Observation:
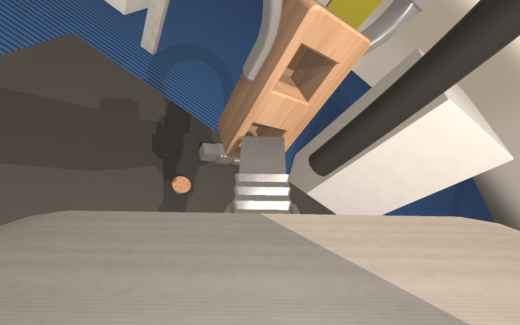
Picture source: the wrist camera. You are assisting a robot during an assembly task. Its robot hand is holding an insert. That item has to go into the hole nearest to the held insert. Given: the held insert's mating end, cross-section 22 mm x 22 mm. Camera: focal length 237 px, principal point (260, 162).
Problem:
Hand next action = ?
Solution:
Tilt the insert's tail end 18° right, pivoting on its tip. Roll it 31° clockwise, as seen from its tail end. Then slide it straight in.

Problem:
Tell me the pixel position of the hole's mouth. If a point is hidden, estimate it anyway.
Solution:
(260, 142)

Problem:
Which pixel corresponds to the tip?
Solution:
(262, 148)

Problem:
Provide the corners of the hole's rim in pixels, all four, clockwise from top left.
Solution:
(253, 123), (286, 132), (267, 158), (235, 153)

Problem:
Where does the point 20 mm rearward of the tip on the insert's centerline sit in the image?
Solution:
(262, 179)

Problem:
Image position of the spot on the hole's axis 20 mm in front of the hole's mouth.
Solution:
(272, 169)

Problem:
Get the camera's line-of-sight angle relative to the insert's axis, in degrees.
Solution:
52

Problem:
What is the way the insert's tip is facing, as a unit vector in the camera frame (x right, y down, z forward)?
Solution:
[0.02, -0.83, 0.56]

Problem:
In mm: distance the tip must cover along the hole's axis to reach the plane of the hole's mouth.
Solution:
5 mm

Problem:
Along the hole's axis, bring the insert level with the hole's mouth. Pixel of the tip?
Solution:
(260, 142)

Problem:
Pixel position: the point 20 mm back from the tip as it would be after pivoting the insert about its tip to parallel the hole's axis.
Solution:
(274, 176)

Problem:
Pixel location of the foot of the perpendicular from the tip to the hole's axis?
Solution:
(263, 148)
